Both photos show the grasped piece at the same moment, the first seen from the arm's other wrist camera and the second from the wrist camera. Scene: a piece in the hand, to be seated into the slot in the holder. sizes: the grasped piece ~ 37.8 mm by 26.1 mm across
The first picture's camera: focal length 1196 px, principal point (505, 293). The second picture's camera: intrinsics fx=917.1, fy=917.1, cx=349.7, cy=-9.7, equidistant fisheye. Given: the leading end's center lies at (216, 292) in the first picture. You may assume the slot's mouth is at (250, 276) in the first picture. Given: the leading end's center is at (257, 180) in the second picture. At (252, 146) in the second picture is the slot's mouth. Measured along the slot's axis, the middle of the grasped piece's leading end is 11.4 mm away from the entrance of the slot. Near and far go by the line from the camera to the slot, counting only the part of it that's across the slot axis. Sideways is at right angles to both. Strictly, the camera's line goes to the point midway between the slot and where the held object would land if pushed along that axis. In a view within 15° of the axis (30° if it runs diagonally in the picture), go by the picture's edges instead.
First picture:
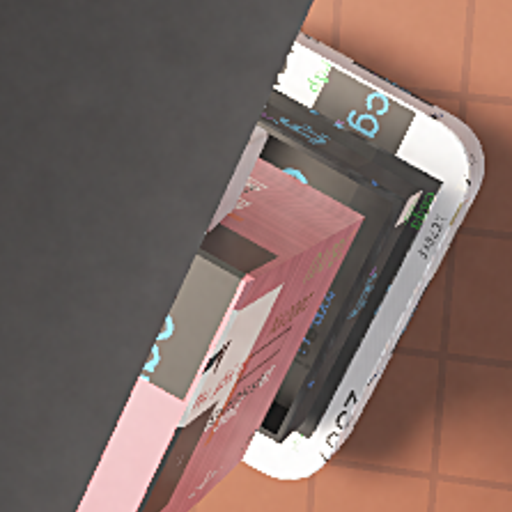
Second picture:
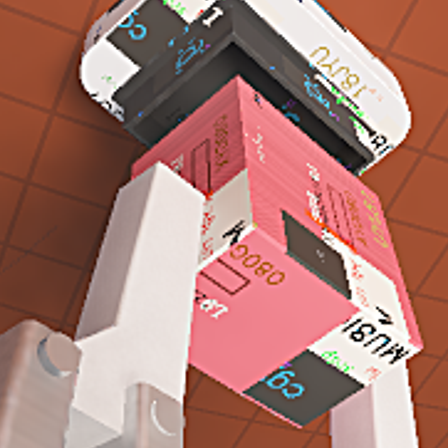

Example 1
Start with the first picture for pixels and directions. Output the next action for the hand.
It's lined up and straight, so push it straight in.

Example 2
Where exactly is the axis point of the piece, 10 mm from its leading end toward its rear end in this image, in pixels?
(185, 309)

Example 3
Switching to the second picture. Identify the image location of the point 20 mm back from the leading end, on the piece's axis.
(266, 252)

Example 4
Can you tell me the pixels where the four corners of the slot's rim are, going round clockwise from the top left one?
(131, 129), (232, 40), (368, 160), (270, 237)

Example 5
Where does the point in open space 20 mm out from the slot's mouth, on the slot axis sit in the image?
(260, 210)

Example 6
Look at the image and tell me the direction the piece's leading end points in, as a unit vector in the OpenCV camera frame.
[-0.16, -0.42, 0.89]

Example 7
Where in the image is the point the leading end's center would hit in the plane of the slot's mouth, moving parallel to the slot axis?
(253, 145)

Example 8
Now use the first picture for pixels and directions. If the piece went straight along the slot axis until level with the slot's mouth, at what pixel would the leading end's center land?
(248, 275)

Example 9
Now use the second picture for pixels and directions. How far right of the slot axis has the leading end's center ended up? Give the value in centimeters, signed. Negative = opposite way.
0.02
